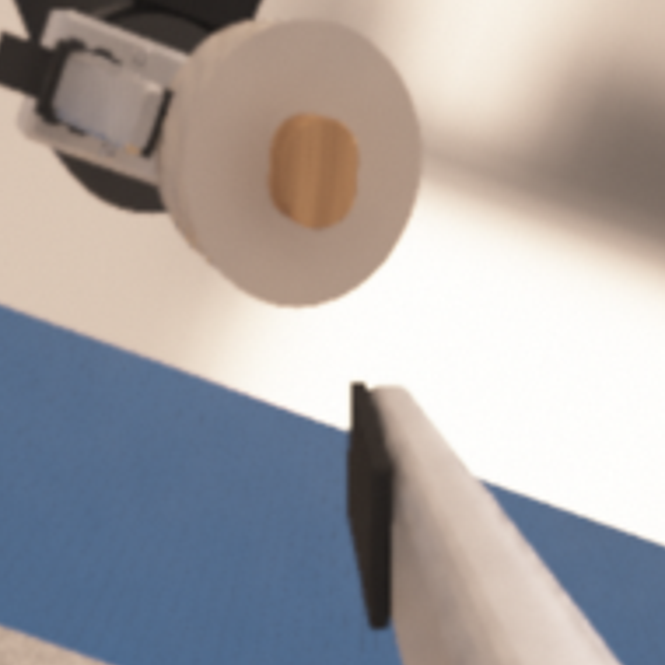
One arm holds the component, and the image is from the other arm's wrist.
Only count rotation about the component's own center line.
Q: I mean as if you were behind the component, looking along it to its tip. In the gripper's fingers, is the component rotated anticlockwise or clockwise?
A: Clockwise
